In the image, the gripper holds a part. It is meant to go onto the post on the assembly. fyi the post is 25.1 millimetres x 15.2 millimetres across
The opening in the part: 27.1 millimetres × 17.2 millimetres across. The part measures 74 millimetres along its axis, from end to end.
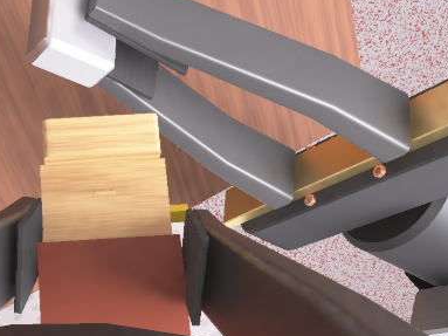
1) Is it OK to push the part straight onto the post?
No. Swing the part's back end 7 deg left and 2 deg towards the camera, pivoting on its leading end. Roll it 32 deg clockwise, as seen from its back end. Shift the part 0.0101 m left and 0.0078 m away from the camera. Then push it straight on.
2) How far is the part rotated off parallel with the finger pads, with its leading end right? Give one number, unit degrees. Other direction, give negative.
-8
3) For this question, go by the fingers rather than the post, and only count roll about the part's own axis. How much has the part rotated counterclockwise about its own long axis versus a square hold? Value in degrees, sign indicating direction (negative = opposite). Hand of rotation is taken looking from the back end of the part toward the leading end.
0
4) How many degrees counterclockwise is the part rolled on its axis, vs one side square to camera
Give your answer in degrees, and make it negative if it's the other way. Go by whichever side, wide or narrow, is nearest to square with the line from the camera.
-2
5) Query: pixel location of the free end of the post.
[70, 67]
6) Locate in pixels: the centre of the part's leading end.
[99, 133]
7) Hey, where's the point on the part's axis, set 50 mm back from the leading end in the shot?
[112, 303]
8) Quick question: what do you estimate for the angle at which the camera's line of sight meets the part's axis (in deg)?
63 deg
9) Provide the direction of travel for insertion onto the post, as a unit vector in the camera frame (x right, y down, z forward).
[0.05, -0.94, 0.34]
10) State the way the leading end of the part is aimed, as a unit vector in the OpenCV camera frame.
[-0.07, -0.95, 0.29]
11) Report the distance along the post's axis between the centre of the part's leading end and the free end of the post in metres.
0.0265 m
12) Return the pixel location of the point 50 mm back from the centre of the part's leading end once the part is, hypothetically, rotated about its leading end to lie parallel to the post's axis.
[89, 301]
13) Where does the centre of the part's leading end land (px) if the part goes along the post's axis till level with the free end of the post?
[104, 55]
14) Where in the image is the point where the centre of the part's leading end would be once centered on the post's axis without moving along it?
[64, 143]
